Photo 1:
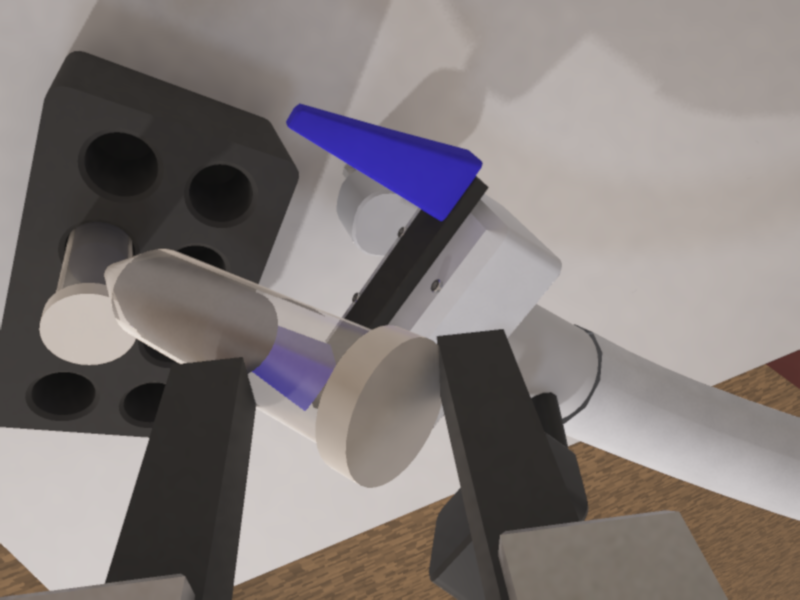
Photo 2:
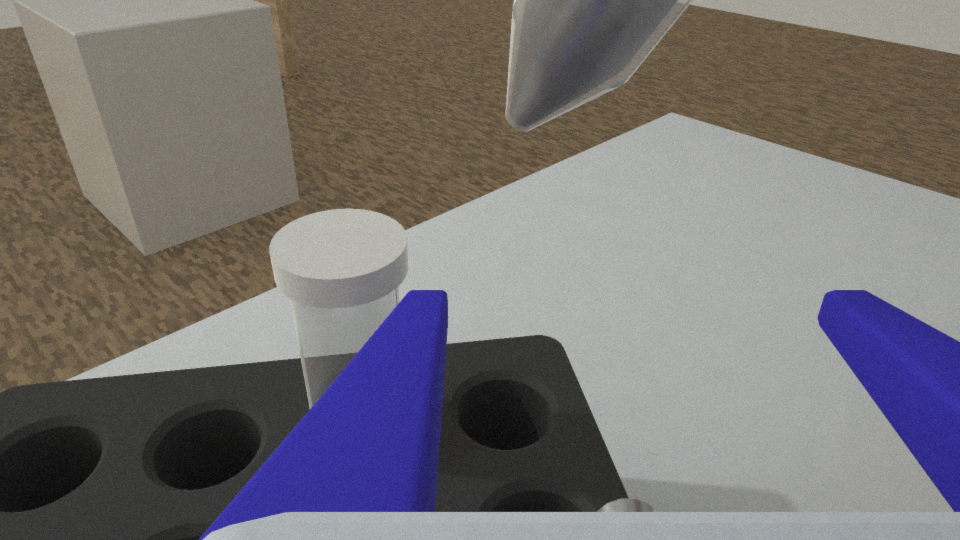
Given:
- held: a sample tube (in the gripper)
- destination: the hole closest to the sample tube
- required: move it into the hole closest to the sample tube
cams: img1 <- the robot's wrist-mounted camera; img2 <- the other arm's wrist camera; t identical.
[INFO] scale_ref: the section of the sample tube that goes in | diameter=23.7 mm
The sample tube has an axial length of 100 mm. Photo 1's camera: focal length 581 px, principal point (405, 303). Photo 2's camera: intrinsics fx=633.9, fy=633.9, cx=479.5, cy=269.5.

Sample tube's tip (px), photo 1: (115, 273)
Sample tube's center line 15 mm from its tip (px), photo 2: (556, 63)
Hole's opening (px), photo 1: (122, 167)
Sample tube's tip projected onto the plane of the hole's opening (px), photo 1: (124, 170)
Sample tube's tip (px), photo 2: (519, 119)
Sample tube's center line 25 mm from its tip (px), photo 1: (166, 298)
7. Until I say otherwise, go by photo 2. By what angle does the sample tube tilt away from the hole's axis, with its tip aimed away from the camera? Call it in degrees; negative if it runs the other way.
22
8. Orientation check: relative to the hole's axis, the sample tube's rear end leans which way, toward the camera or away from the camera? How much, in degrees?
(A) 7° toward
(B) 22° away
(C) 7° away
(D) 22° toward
D
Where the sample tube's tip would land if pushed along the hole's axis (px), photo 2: (501, 410)
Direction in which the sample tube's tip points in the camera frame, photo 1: [-0.79, -0.28, 0.55]
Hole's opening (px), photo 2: (504, 407)
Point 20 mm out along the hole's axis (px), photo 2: (507, 351)
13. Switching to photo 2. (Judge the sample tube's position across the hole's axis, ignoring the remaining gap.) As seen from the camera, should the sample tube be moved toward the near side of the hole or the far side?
far
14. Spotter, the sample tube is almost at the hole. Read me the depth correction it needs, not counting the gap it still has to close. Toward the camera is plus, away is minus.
-1.1 mm
